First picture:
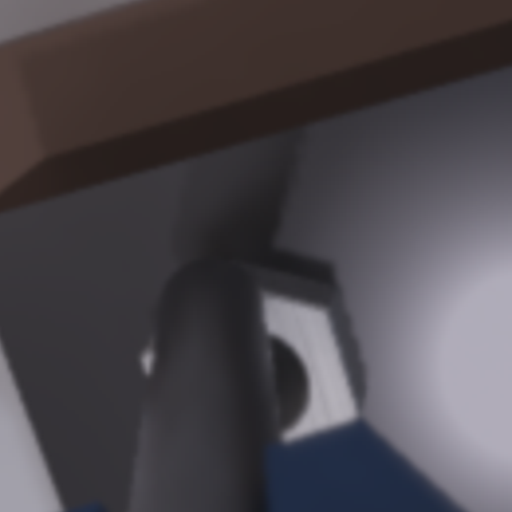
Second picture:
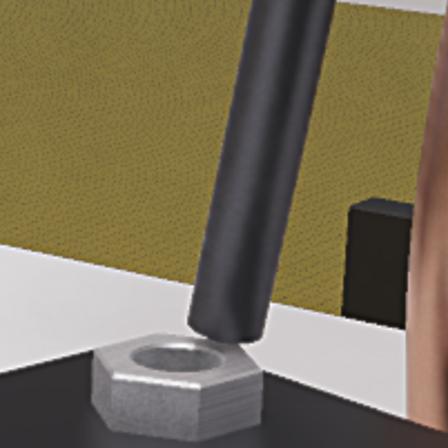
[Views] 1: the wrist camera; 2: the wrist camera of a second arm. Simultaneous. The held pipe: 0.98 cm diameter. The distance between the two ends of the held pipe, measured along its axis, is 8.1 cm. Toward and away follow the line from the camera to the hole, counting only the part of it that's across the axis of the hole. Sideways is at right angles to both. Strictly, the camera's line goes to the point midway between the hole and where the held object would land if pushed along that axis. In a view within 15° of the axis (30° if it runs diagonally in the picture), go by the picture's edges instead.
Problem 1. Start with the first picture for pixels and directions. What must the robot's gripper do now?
Tilt the held pipe's rear end 7.3° to the left and 7.7° further from the camera, pivoting on its tip. Move the held pipe 6 mm to the right and 6 mm further from the camera. Then slide it straight in.
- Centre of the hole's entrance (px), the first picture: (249, 386)
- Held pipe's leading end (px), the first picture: (211, 309)
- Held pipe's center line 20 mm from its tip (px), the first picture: (211, 370)
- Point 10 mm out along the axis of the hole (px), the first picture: (232, 426)
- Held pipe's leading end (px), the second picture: (225, 327)
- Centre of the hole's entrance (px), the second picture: (177, 357)
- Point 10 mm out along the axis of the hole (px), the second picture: (181, 279)
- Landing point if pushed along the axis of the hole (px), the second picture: (224, 343)
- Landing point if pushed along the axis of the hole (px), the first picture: (215, 302)

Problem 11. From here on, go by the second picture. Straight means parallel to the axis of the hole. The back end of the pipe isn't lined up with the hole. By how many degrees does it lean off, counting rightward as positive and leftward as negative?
+8.1°

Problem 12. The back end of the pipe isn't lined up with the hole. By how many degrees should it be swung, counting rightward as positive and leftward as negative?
-8.1°
